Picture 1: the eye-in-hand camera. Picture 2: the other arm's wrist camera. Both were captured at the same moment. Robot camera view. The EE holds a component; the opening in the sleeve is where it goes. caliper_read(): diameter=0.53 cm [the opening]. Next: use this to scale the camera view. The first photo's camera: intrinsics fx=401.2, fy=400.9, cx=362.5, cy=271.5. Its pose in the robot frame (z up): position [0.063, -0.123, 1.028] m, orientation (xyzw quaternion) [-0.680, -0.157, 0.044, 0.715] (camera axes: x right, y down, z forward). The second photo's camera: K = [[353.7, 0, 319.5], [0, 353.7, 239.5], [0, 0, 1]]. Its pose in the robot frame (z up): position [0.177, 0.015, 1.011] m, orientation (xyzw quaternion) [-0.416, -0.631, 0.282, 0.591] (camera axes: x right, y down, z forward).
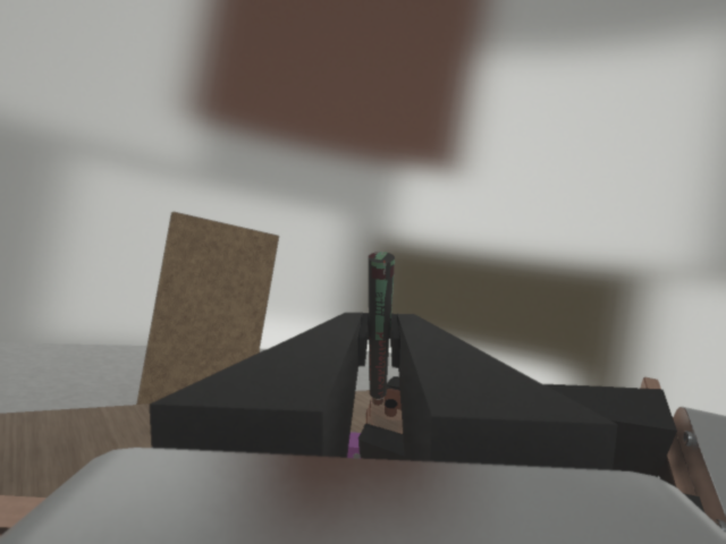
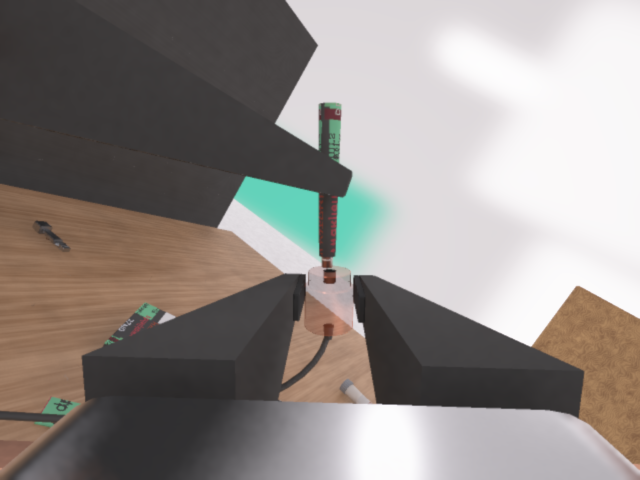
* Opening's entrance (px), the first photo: x=391, y=403
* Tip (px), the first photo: x=377, y=401
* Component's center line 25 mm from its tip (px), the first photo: x=378, y=354
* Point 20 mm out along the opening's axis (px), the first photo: x=392, y=366
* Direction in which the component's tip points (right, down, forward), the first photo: [0.00, 0.89, 0.46]
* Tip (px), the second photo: x=326, y=266
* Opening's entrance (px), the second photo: x=329, y=270
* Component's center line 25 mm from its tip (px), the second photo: x=328, y=209
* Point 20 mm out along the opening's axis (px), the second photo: x=330, y=223
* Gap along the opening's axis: 0 mm
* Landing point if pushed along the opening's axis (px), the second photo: x=326, y=267
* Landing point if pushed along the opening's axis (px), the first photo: x=377, y=401

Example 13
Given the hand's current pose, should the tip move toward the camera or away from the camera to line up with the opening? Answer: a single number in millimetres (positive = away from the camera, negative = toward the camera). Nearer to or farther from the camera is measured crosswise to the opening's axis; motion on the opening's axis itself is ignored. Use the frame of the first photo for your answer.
-1

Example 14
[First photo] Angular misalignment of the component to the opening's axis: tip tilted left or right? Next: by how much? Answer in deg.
0°
